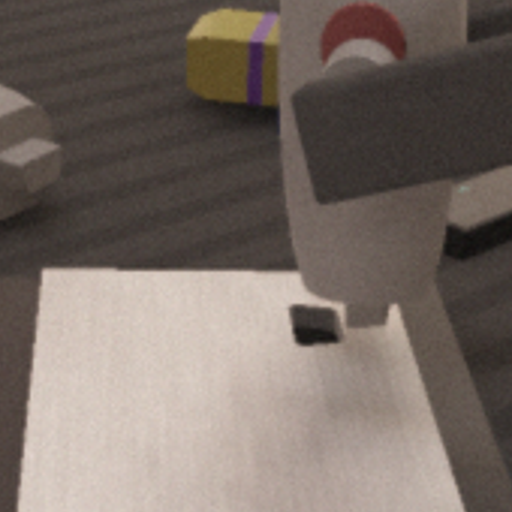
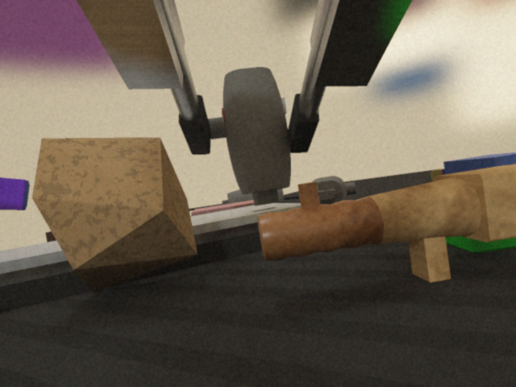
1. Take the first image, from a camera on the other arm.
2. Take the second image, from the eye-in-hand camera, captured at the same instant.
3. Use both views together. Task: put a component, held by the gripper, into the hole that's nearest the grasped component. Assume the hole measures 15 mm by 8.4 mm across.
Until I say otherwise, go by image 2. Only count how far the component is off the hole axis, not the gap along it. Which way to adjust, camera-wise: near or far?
Far.
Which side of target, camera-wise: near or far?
Near.
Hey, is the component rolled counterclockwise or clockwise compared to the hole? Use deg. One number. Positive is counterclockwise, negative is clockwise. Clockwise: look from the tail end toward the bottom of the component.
-13
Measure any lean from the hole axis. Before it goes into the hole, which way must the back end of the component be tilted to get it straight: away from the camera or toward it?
The back end must be tilted 4° toward the camera.
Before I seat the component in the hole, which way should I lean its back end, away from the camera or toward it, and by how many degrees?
Toward the camera, by 4 degrees.
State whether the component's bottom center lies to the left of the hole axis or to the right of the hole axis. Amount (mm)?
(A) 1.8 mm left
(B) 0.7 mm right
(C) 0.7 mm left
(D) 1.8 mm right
D
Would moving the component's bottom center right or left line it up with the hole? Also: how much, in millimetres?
1.8 mm left
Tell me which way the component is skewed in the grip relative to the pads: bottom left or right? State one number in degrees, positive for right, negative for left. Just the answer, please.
8
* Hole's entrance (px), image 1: (316, 324)
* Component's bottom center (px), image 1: (368, 311)
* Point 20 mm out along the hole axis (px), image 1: (323, 207)
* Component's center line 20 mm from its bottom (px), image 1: (370, 191)
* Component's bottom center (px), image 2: (267, 204)
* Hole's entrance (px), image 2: (265, 209)
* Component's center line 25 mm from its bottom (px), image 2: (260, 155)
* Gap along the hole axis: 3.1 mm
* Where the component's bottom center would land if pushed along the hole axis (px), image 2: (268, 210)
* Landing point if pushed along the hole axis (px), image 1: (367, 329)
